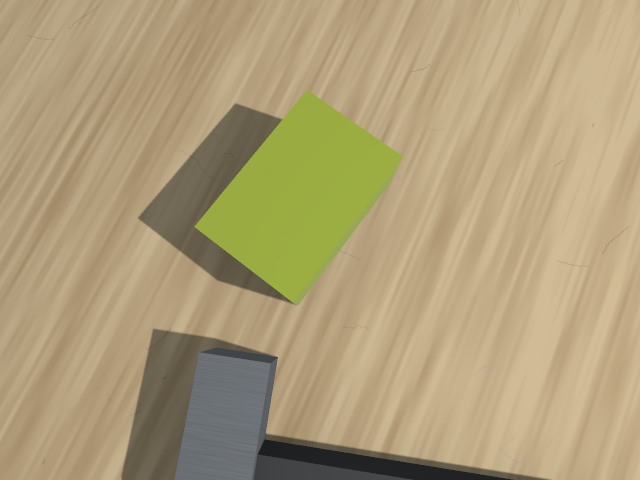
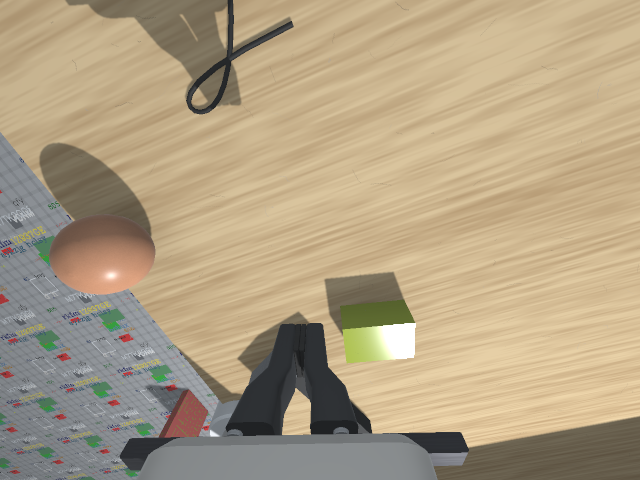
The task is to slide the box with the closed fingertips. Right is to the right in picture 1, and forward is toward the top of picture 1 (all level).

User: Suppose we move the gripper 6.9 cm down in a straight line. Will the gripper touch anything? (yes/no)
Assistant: no
